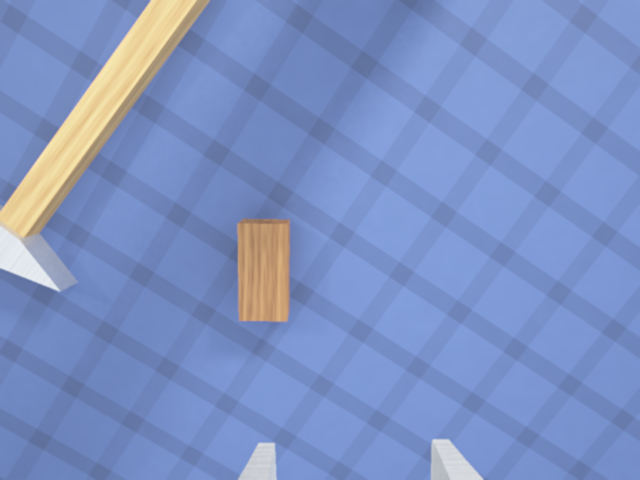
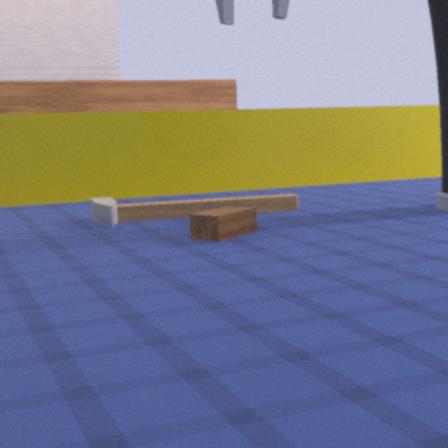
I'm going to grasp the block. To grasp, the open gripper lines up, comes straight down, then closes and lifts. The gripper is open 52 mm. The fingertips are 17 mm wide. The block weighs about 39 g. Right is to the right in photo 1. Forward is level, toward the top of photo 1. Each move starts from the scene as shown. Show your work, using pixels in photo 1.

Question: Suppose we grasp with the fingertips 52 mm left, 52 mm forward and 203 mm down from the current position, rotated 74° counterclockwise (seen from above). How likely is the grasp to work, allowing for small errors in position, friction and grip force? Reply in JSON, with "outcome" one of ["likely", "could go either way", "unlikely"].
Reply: Open fingertips: (254, 256) and (271, 189)
Their height above the table: 7 mm
Way in: a finger hits the block at (260, 264).
Answer: {"outcome": "unlikely"}

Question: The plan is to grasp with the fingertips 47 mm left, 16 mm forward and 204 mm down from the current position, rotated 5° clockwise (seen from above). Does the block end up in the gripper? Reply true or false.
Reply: Open fingertips: (236, 268) and (305, 273)
Their height above the table: 5 mm
Way in: clear.
The fingers overlap it by 20 mm from their tips.
Width at the pads: 35 mm
Once gripped, the pads press on it head-on.
Weight: about 39 g
Center of mass: (264, 269), 3 mm horizontally from the middle of where it's gripped
The pads can hold that.
Answer: true

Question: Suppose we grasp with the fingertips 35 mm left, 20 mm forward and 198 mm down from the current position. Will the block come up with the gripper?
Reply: Open fingertips: (251, 268) and (321, 267)
Their height above the table: 12 mm
Way in: a finger hits the block at (249, 282).
Answer: No.

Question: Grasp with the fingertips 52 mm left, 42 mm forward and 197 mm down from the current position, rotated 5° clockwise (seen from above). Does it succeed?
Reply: Open fingertips: (227, 235) and (298, 240)
Their height above the table: 12 mm
Way in: clear.
The fingers overlap it by 13 mm from their tips.
Width at the pads: 36 mm
Once gripped, the pads press on it head-on.
Weight: about 39 g
Center of mass: (264, 269), 23 mm horizontally from the middle of where it's gripped
The pads can hold that.
Answer: Yes.
